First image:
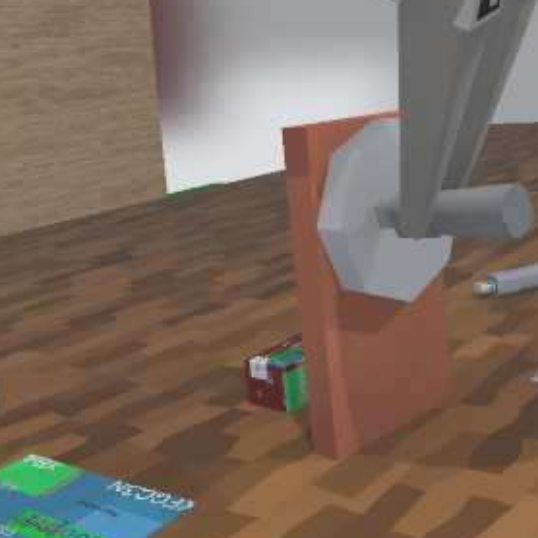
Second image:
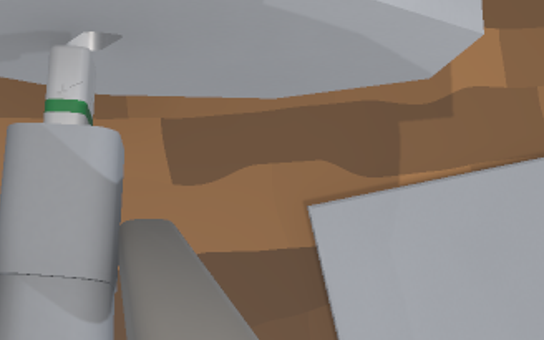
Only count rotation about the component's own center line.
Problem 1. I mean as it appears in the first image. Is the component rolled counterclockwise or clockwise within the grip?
counterclockwise

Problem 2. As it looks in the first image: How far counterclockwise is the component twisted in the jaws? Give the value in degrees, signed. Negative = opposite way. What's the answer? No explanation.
7.0

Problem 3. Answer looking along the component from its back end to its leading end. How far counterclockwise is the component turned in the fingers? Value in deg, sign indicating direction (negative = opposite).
7.0

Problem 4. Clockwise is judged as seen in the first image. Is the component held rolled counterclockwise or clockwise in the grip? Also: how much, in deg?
counterclockwise, 7.0 degrees
